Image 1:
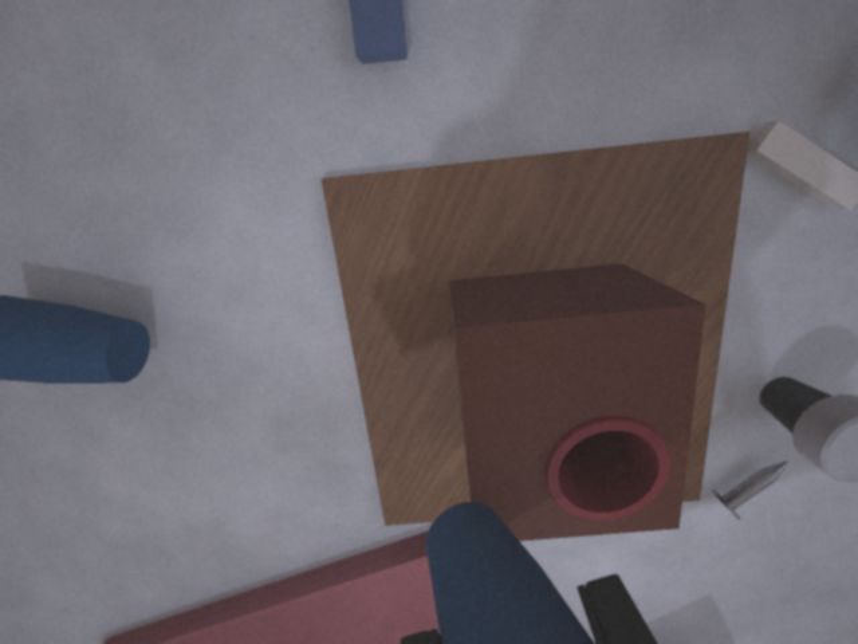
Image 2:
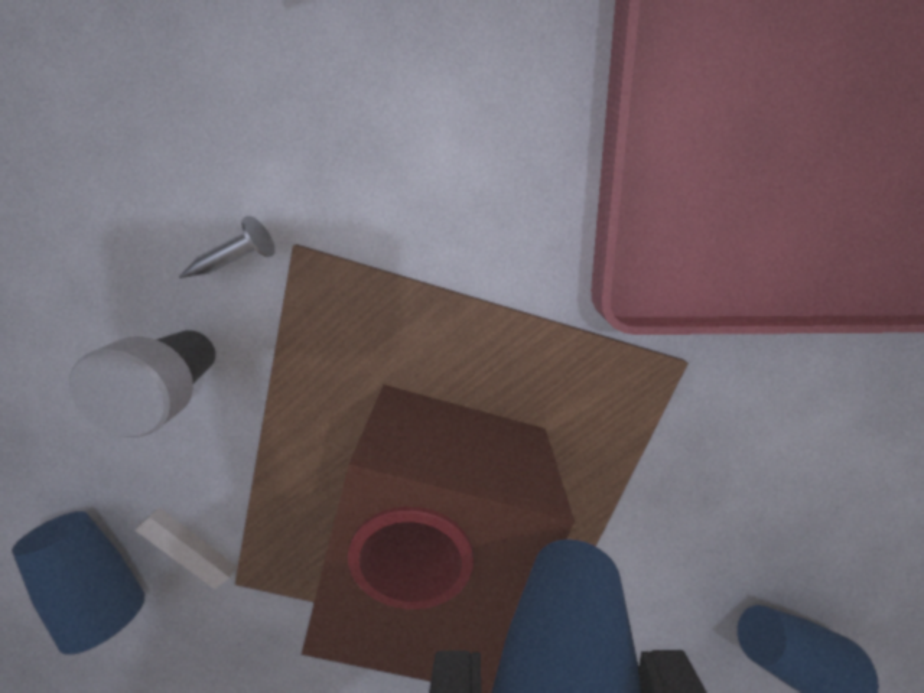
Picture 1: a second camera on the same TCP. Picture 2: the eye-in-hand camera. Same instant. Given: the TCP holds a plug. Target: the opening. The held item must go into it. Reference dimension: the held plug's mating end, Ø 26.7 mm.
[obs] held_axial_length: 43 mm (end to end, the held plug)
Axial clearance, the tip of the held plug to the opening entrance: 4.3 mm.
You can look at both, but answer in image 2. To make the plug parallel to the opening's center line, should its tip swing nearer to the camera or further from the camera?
nearer
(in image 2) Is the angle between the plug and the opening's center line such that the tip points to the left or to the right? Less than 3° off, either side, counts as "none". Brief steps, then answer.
Tip at (576, 574)
20 mm back along its center line: (570, 648)
If it were straight, that would be at (598, 653)
The difference has a component of 26.9 px to the left
At about 4.77 px/mm, that's 26.9 / 4.77 = 5.6 mm
Its rear end leans asin(5.6 / 20) = 16° that way, so its tip points to the right
Answer: right
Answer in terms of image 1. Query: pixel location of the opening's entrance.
(608, 473)
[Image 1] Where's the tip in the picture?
(463, 535)
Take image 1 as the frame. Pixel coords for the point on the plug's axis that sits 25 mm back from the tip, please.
(502, 620)
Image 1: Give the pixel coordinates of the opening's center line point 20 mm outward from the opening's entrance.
(644, 535)
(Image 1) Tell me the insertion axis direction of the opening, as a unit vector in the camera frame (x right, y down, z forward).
[0.00, -0.33, 0.94]
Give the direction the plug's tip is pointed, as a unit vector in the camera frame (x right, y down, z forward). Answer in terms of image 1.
[-0.27, -0.23, 0.93]
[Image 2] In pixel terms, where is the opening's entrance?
(410, 563)
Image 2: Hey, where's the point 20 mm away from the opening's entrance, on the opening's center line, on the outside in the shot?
(399, 636)
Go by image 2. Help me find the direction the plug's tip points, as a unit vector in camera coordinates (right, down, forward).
[0.28, -0.29, 0.91]
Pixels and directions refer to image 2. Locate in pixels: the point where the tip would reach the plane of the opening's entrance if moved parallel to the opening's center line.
(572, 561)
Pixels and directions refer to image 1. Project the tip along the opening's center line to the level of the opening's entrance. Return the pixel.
(462, 523)
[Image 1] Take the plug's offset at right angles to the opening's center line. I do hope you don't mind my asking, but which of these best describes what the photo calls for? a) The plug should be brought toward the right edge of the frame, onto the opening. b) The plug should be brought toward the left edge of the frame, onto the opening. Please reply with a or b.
a
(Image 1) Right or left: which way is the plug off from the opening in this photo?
It's off to the left.
